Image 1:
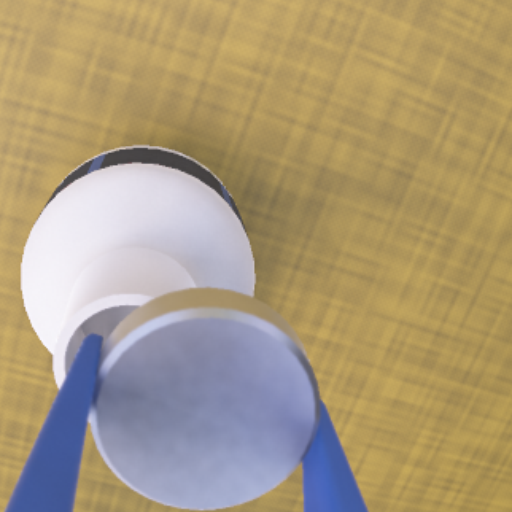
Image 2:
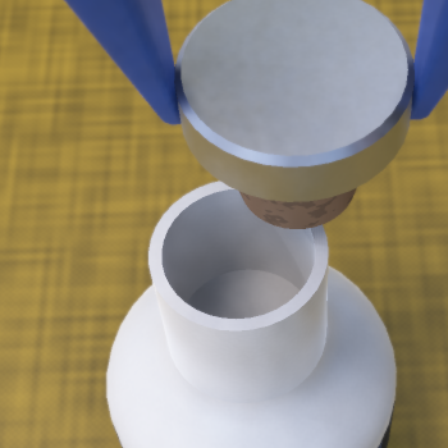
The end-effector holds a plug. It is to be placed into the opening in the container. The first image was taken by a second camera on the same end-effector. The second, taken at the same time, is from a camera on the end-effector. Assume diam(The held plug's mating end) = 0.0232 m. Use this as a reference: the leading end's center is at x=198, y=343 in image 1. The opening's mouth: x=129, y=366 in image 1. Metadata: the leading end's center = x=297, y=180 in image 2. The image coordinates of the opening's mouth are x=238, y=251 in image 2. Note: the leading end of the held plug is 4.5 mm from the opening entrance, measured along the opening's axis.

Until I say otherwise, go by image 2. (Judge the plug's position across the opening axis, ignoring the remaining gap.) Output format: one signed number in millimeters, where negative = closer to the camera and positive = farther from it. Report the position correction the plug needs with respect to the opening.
-9
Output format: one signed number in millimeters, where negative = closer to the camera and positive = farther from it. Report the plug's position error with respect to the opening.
9
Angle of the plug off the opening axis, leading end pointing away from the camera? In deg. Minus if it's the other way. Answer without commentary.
-0.7
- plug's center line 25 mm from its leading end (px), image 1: x=206, y=417
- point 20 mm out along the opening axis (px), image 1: x=125, y=426
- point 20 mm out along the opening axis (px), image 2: x=230, y=173
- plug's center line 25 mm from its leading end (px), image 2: x=294, y=69
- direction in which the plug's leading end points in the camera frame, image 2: [0.01, 0.52, 0.85]
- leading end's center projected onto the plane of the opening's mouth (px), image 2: x=298, y=197
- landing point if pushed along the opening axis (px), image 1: x=197, y=332
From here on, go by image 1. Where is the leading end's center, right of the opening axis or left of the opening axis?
right
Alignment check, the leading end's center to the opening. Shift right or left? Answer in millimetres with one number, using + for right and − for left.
-12
